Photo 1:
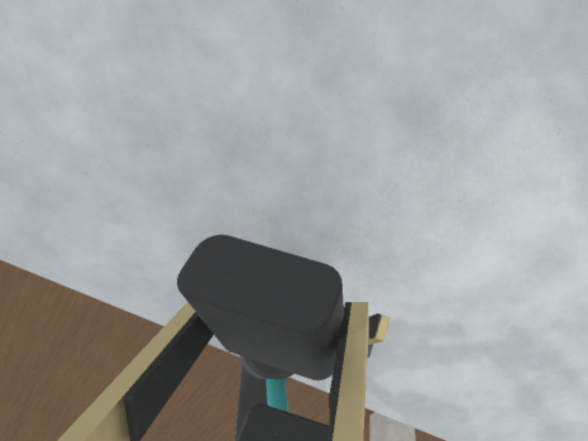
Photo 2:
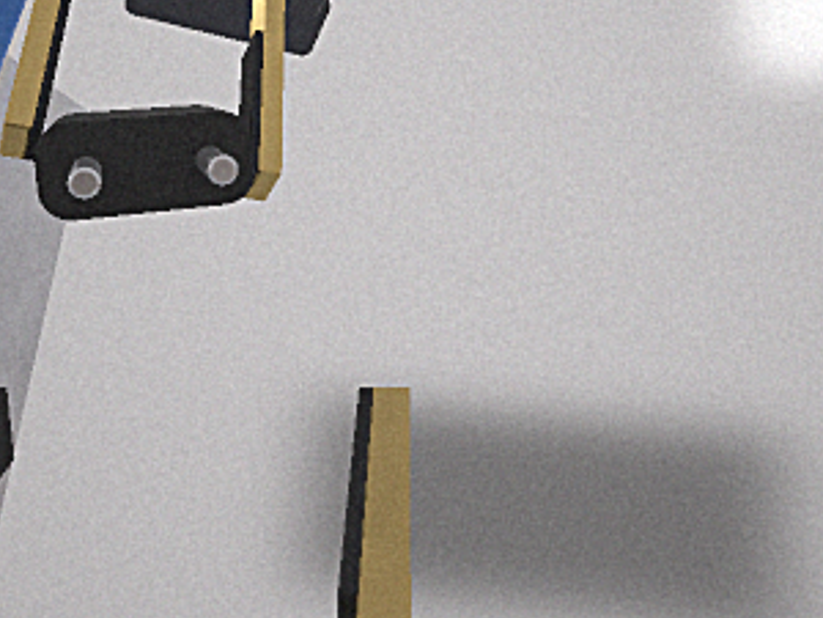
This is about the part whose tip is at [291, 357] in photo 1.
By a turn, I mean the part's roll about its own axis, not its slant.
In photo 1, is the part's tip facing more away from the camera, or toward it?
away
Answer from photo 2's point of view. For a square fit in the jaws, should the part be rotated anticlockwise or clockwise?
clockwise
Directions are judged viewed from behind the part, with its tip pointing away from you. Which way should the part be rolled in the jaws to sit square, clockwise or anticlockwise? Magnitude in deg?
anticlockwise, 16°
